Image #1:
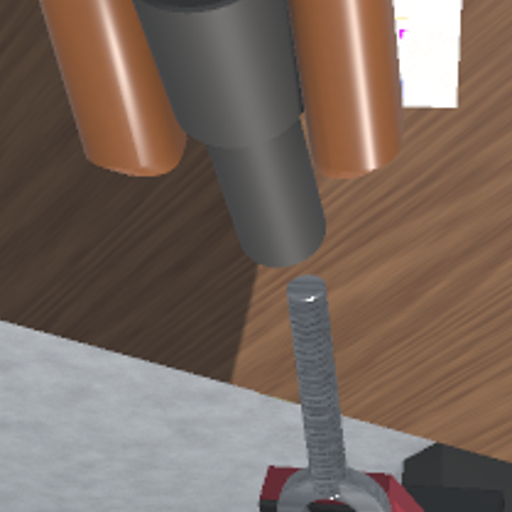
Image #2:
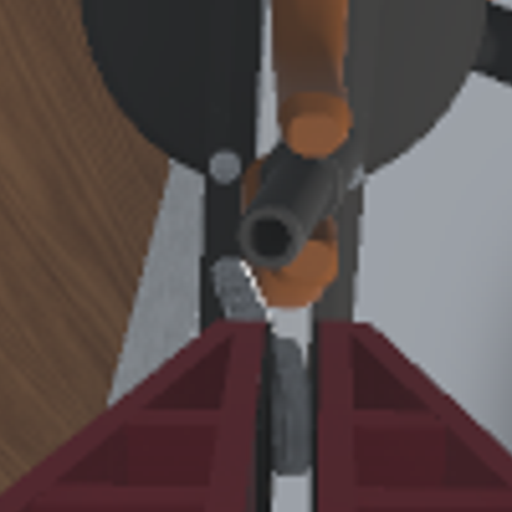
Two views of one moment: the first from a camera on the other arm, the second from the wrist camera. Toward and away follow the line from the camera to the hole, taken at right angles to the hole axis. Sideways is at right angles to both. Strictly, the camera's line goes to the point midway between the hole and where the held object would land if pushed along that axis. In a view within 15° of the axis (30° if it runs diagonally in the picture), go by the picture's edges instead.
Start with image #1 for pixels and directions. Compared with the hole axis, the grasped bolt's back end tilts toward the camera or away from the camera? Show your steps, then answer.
Tip at [305, 285]
30 mm back along its center line: [332, 505]
If it were straight, that would be at [344, 418]
The difference has a component of 86.3 px toward the camera
At about 8.27 px/mm, that's 86.3 / 8.27 = 10.4 mm
Its back end leans asin(10.4 / 30) = 20° that way, so its tip points away from the camera
Answer: Toward
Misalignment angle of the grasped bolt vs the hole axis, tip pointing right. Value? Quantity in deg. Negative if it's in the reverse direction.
7
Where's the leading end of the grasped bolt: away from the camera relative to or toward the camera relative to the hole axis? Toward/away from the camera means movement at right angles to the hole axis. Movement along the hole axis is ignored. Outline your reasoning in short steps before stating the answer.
Image #1: tip at [305, 285], hole at [283, 233]
Image #2: tip at [229, 273], hole at [269, 237]
Let g be the gap along the axis, d the offset away from image #1's camera, and s the offset to the right in image #1
s ≈ 0.6 mm
In image #1 it looks 5.6 mm out along the axis: 0.56 g - 0.83 d = 5.6
In image #2 it looks -1.7 mm across the axis (right is positive): -1.0 d + 0.07 s = -1.7
Solving: g = 12.6 mm, d = 1.7 mm
Answer: Away
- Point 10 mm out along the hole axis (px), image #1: [300, 289]
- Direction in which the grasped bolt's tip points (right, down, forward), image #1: [-0.01, -0.86, -0.51]
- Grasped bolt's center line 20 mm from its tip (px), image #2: [263, 353]
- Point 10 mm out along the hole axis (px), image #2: [251, 268]
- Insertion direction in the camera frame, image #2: [0.15, -0.41, 0.90]
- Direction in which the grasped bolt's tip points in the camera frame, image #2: [-0.22, -0.44, 0.87]
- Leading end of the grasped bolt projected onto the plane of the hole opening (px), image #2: [253, 234]
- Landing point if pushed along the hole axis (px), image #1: [285, 216]
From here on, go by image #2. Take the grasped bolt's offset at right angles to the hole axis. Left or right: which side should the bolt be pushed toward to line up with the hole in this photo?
right
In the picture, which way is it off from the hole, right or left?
left
